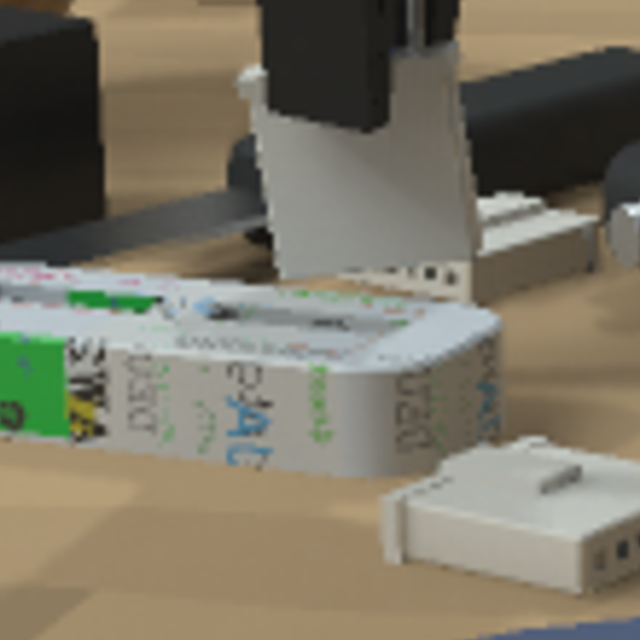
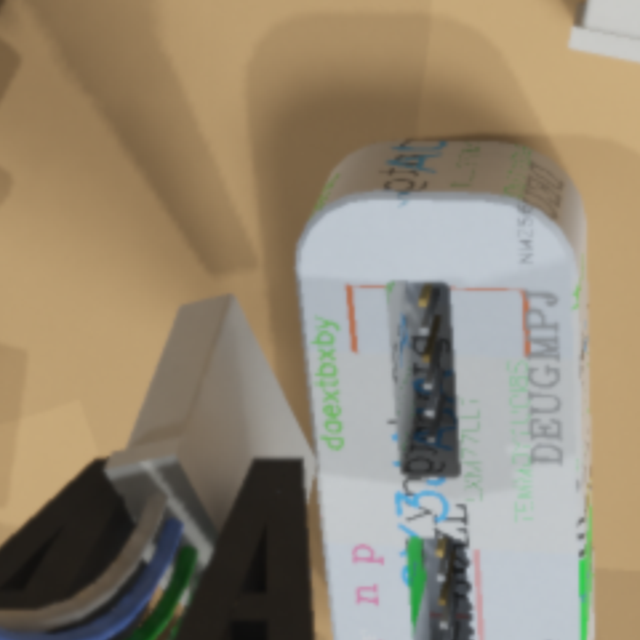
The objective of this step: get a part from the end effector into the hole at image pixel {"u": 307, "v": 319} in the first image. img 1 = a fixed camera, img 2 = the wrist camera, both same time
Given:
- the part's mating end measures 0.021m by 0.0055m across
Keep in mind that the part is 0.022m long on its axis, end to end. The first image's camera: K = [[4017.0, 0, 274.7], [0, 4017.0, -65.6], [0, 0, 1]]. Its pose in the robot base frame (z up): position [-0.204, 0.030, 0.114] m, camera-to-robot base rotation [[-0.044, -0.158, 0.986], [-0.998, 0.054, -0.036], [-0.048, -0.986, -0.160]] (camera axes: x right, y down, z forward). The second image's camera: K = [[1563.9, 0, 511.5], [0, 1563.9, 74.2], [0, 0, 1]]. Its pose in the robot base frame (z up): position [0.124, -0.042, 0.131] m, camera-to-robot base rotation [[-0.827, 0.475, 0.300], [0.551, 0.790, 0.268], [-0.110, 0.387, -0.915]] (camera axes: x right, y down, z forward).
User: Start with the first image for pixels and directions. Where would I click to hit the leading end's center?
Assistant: (382, 264)
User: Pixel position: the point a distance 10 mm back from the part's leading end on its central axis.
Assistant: (366, 171)
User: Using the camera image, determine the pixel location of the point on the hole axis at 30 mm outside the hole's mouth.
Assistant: (293, 25)
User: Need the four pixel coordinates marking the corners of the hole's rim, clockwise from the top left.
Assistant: (200, 318), (229, 303), (415, 321), (388, 336)
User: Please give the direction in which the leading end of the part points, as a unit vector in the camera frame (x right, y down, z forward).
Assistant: [0.17, 0.97, 0.16]
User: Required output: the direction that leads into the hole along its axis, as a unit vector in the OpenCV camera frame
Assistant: [0.05, 0.99, 0.16]
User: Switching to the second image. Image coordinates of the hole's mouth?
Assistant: (424, 382)
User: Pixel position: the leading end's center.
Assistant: (250, 385)
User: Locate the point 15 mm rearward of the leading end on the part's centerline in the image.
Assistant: (215, 503)
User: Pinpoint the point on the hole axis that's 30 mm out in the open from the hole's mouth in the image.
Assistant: (359, 610)
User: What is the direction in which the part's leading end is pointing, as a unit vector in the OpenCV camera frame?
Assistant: [0.05, -0.48, 0.87]
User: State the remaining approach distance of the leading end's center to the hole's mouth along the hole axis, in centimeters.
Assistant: 0.2 cm
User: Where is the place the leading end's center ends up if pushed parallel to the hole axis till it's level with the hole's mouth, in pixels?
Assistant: (255, 373)
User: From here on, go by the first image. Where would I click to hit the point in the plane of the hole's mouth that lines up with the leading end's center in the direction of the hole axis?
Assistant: (383, 282)
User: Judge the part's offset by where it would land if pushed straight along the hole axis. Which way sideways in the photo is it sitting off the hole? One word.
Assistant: right
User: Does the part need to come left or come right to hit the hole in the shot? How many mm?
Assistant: Left, 8 mm
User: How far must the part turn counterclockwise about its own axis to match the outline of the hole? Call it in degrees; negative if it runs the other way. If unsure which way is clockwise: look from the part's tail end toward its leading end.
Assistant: -15
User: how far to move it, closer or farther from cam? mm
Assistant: closer, 14 mm
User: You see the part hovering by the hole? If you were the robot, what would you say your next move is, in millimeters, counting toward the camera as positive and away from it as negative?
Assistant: +14 mm
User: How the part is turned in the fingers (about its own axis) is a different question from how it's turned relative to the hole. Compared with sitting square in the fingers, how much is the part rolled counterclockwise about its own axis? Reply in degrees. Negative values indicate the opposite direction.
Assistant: 16
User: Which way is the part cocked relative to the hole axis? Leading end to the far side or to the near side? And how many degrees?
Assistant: 0 degrees
